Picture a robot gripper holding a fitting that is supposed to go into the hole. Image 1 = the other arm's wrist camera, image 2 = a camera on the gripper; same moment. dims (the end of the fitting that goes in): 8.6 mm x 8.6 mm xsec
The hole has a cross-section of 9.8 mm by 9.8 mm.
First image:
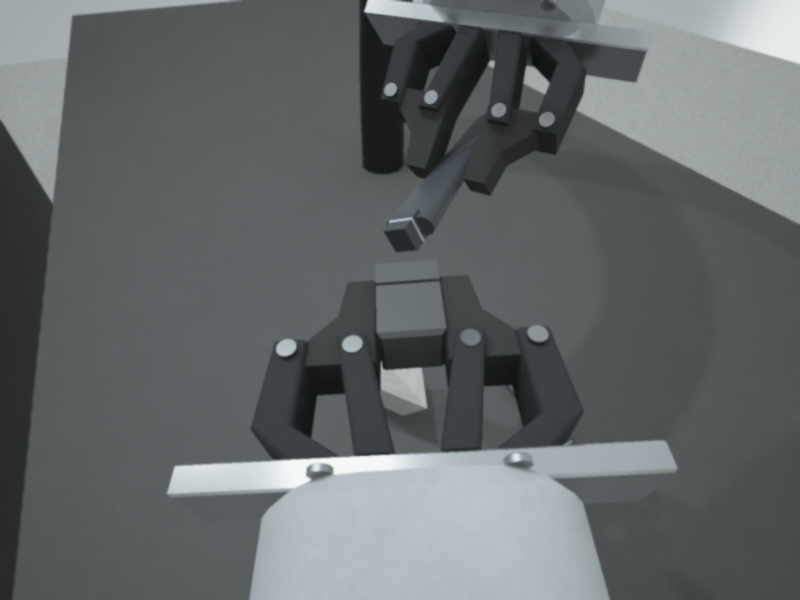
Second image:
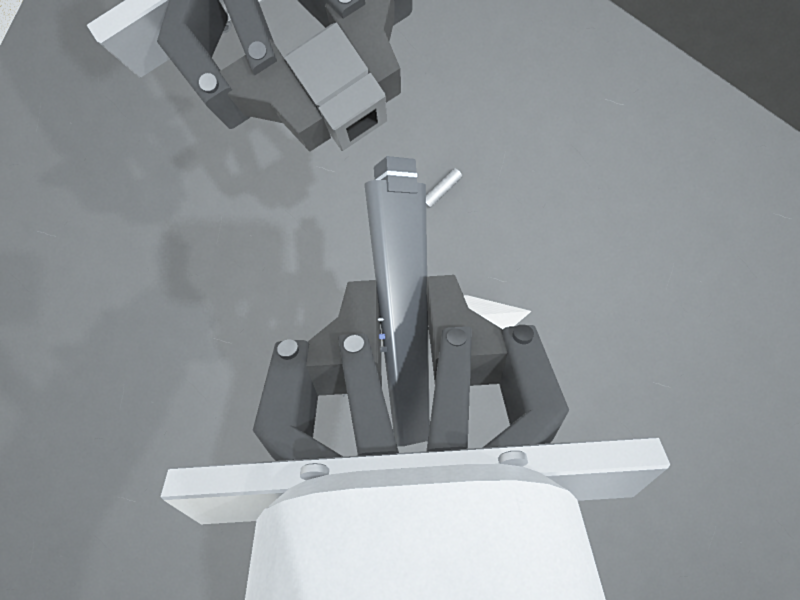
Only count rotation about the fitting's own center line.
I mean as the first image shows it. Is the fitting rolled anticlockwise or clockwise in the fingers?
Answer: Anticlockwise
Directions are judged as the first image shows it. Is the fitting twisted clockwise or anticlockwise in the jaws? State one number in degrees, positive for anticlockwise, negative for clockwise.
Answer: 27
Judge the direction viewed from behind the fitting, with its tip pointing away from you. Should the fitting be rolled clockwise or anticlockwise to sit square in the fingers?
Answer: Anticlockwise
